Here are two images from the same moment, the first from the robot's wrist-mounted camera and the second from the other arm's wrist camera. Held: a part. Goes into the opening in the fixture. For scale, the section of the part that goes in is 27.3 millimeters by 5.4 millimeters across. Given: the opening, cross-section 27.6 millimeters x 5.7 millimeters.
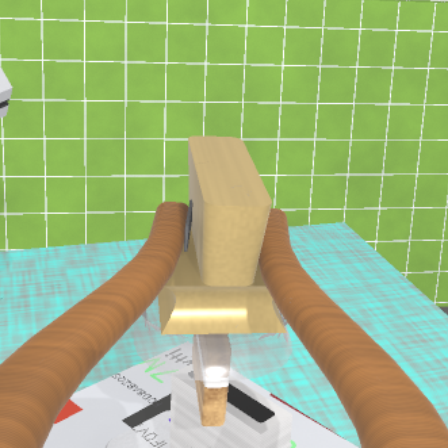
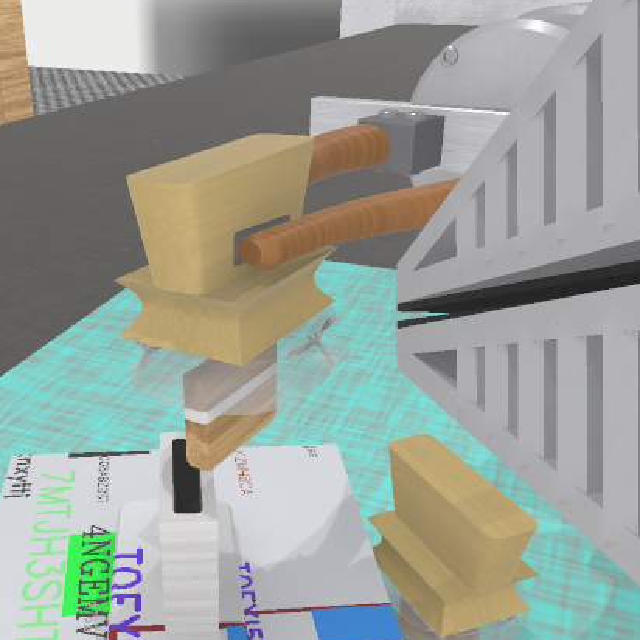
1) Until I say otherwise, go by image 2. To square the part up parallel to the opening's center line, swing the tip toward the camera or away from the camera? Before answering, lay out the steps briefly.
Tip at [233, 440]
50 mm back along its center line: [228, 196]
If it were straight, that would be at [233, 199]
The difference has a component of 3.3 px away from the camera
At about 1.56 px/mm, that's 3.3 / 1.56 = 2.1 mm
Its upper end leans asin(2.1 / 50) = 2° that way, so its tip points toward the camera
Answer: away
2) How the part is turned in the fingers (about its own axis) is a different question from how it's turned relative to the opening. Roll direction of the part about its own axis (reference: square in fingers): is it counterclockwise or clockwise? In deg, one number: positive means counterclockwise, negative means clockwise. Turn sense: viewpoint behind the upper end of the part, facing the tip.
8
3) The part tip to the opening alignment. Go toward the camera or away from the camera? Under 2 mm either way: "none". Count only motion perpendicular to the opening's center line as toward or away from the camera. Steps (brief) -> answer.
Image 2: tip at [233, 440], opening at [186, 473]
Image 1: tip at [207, 390], opening at [229, 393]
Let g be the gap along the axis, d the offset away from image 2's camera, and s the offset to the right in image 2
s ≈ 9.8 mm
In image 2 it looks 6.5 mm out along the axis: 0.83 g + 0.56 d - 0.02 s = 6.5
In image 1 it looks 0.4 mm out along the axis: 0.82 g - 0.42 d - 0.38 s = 0.4
Solving: g = 6.3 mm, d = 2.6 mm
Answer: toward
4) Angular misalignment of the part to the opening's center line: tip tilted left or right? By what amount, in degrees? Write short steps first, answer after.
Tip at [233, 440]
50 mm back along its center line: [228, 196]
If it were straight, that would be at [233, 199]
The difference has a component of 4.2 px left
At about 5.64 px/mm, that's 4.2 / 5.64 = 0.7 mm
Its upper end leans asin(0.7 / 50) = 1° that way, so its tip points right
Answer: right, 1 degree
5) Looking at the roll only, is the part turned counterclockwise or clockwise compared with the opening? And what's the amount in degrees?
clockwise, 36 degrees
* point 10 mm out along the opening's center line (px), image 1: [231, 358]
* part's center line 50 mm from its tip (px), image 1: [223, 197]
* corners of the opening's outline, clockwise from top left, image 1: [185, 374], [202, 365], [277, 413], [260, 424]
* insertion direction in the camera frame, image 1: [-0.05, 0.97, 0.25]
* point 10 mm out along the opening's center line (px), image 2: [185, 431]
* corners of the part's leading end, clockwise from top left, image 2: [187, 465], [255, 411], [275, 417], [209, 472]
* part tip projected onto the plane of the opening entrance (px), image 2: [233, 465]
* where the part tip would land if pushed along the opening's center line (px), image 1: [206, 413]
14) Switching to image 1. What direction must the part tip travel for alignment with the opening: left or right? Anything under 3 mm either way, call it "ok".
right
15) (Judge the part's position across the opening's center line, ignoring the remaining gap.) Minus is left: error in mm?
-5.6 mm
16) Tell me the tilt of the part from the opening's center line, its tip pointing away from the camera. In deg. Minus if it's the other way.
1
